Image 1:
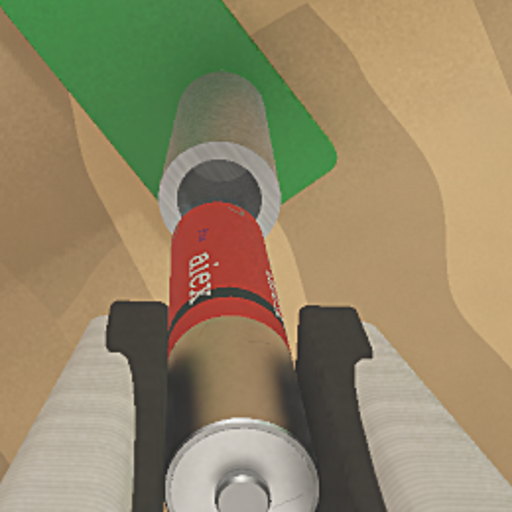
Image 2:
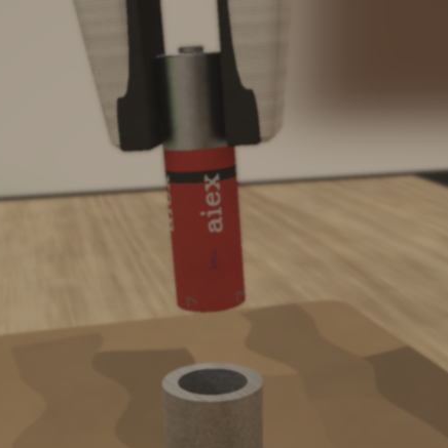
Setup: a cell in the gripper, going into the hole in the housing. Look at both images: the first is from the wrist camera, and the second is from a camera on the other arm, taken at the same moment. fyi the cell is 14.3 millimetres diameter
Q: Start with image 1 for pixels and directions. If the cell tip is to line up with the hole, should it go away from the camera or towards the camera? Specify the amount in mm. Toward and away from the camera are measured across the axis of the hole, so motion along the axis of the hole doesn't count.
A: 0.3 mm towards
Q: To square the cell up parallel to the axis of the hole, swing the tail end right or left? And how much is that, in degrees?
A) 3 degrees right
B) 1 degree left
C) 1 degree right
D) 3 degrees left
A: D
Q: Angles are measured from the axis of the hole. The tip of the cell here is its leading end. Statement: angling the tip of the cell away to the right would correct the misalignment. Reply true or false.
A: true
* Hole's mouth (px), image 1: [219, 199]
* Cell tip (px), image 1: [217, 244]
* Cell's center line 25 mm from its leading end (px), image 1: [226, 336]
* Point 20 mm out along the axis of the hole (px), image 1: [218, 251]
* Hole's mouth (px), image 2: [212, 381]
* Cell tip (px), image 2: [211, 303]
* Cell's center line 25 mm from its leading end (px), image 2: [201, 183]
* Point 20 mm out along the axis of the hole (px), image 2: [210, 291]
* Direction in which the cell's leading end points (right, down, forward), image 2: [0.07, 0.95, 0.29]
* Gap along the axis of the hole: 17.4 mm
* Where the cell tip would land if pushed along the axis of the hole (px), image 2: [213, 380]
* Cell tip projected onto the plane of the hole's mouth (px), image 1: [218, 201]
